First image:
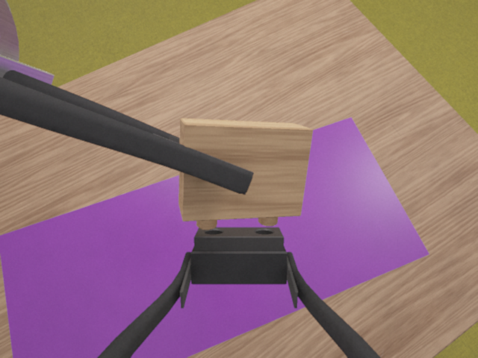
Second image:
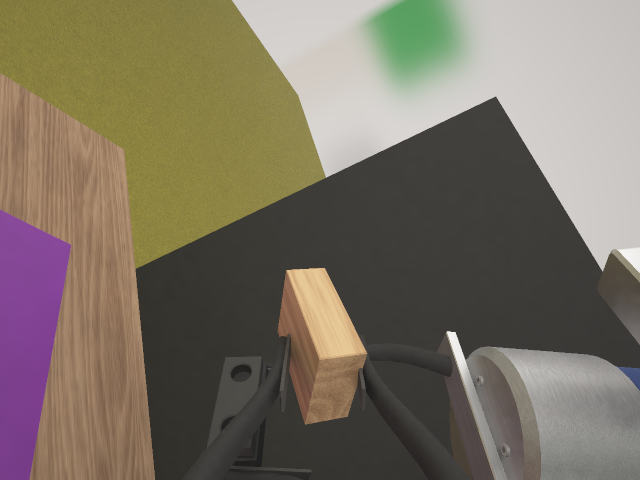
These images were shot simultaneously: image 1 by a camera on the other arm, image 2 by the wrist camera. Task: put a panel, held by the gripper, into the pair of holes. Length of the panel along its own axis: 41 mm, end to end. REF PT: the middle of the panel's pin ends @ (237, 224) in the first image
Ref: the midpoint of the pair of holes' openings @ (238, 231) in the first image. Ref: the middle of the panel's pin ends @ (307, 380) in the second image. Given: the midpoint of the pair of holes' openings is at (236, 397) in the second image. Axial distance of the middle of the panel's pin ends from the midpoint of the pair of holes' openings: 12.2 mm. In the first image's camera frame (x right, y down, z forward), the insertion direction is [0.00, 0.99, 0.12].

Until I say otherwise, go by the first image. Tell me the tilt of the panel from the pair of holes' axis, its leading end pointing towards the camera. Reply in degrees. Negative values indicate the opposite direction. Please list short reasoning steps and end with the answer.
If it were straight, the panel would be seen about 75° from end-on
It's seen about 65° from end-on
Its back end leans 75 - 65 = 10° nearer to the camera, so its leading end points further from the camera
Answer: -10
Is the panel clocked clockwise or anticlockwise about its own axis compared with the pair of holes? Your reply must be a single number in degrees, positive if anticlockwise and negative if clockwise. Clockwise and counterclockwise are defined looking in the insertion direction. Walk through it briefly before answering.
Across its leading end, its midline runs from (196, 226) to (276, 222)
Matched to the pair of holes, that would run from (196, 221) to (279, 227)
So it's rolled about 16° anticlockwise
Answer: 16
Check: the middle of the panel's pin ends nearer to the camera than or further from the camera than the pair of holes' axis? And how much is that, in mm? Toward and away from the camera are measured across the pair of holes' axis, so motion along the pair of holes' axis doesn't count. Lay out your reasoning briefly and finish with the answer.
The first image: leading end at (237, 224), pair of holes at (238, 231)
The second image: leading end at (307, 380), pair of holes at (236, 397)
Let g be the gap along the axis, d the offset away from the first image's camera, and s the offset to the right in the first image
s ≈ -0.5 mm
In the first image it looks 2.9 mm out along the axis: 0.96 g + 0.28 d = 2.9
In the second image it looks 29.2 mm across the axis (right is positive): -0.94 d + 0.34 s = 29.2
Solving: g = 12.1 mm, d = -31.2 mm
Answer: 31.2 mm nearer
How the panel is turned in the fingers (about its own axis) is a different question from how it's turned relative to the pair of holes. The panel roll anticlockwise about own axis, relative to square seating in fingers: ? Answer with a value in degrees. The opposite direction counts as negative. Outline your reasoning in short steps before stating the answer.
Across its leading end, its midline runs from (196, 226) to (276, 222)
Square in the fingers, that would run from (196, 221) to (279, 227)
So it's rolled about 16° anticlockwise
Answer: 16
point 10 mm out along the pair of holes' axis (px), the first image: (238, 212)
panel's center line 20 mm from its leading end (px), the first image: (241, 177)
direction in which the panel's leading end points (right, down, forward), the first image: [-0.07, 0.96, 0.29]
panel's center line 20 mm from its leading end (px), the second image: (314, 346)
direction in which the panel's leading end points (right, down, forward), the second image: [-0.16, 0.83, 0.53]
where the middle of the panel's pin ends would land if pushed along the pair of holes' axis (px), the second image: (308, 396)
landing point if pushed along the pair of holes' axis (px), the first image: (237, 253)
